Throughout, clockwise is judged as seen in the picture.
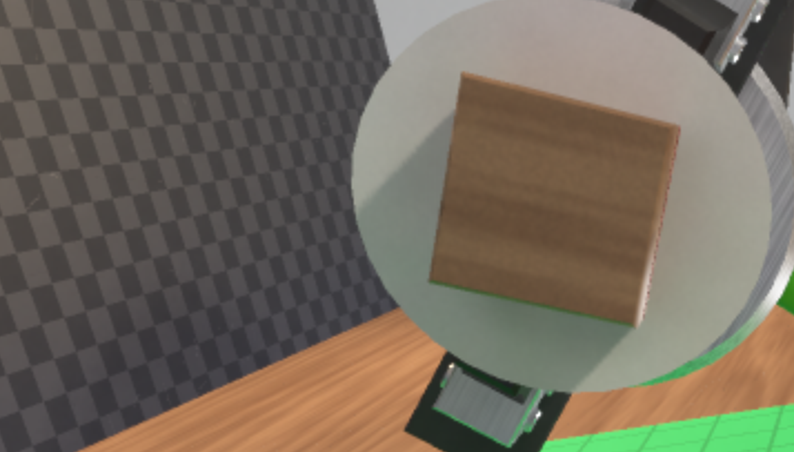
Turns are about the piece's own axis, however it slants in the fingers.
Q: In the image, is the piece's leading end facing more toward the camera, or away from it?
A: Toward
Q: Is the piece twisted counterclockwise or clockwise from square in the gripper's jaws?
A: Counterclockwise
